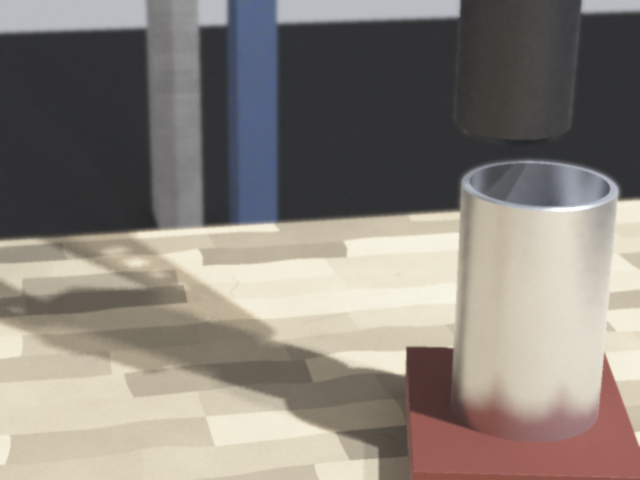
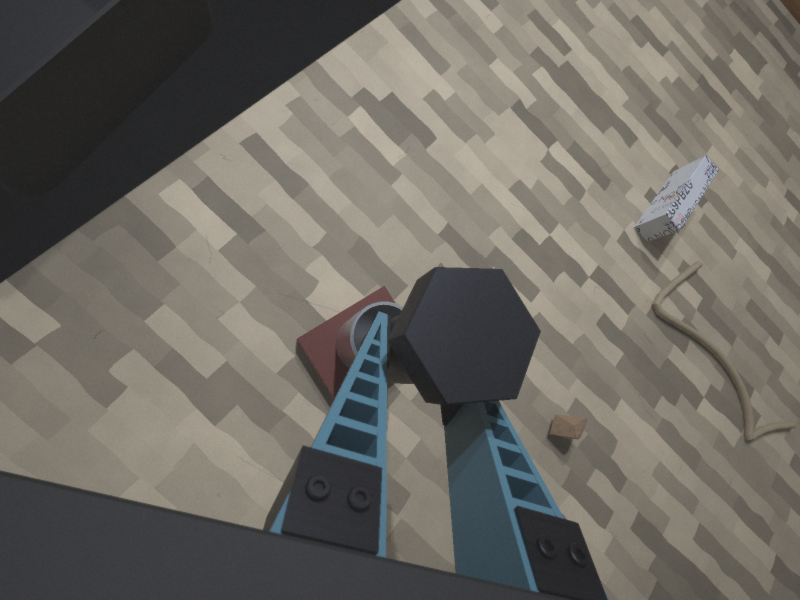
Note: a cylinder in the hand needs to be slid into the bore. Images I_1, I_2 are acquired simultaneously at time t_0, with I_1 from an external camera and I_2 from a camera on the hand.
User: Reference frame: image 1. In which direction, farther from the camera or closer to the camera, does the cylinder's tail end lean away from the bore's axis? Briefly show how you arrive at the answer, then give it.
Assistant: If it were straight, the cylinder would be seen about 74° from end-on
It's seen about 72° from end-on
Its tail end leans 74 - 72 = 2° closer to the camera, so its tip points farther from the camera
Answer: closer

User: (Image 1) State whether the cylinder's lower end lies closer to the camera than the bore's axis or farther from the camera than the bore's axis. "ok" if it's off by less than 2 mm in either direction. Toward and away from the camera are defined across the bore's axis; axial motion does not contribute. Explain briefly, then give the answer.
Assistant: Image 1: tip at (511, 129), bore at (539, 183)
Image 2: tip at (385, 354), bore at (385, 336)
Let g be the gap along the axis, d the offset away from image 1's camera, and s the offset to the right in image 1
s ≈ -7.2 mm
In image 1 it looks 12.1 mm out along the axis: 0.95 g + 0.31 d = 12.1
In image 2 it looks -2.4 mm out along the axis: 0.25 g - 0.96 d - 0.13 s = -2.4
Solving: g = 10.7 mm, d = 6.3 mm
Answer: farther

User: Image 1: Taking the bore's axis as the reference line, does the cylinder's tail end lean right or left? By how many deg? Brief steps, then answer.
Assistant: Tip at (511, 129)
20 mm back along its center line: (517, 44)
If it were straight, that would be at (516, 43)
The difference has a component of 1.2 px right
At about 4.48 px/mm, that's 1.2 / 4.48 = 0.3 mm
Its tail end leans asin(0.3 / 20) = 1° that way, so its tip points left
Answer: right, 1 degree
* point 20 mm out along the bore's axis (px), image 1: (545, 98)
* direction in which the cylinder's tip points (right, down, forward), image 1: [-0.02, 0.92, 0.39]
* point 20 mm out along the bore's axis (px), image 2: (396, 332)
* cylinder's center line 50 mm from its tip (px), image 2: (424, 345)
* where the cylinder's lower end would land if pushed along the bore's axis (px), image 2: (380, 354)
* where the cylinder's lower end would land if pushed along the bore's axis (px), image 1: (508, 173)
